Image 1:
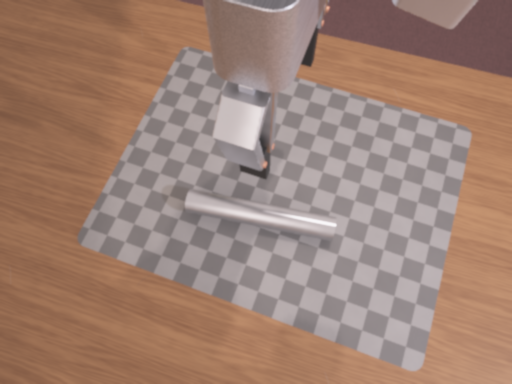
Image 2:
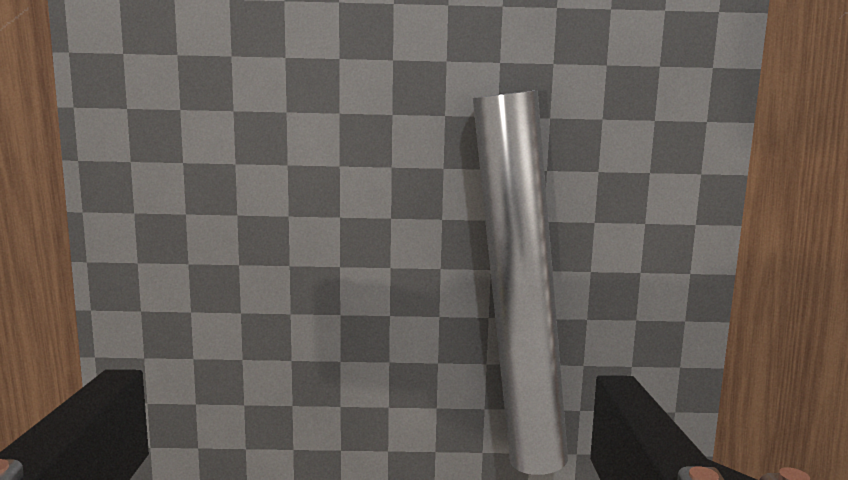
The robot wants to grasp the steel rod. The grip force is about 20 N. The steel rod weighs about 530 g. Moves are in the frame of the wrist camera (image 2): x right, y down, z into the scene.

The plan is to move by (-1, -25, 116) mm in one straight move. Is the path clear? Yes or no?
No

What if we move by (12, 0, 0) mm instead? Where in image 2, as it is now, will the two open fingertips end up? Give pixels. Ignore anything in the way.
(197, 413) and (644, 418)

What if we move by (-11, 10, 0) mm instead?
(98, 457) and (546, 462)
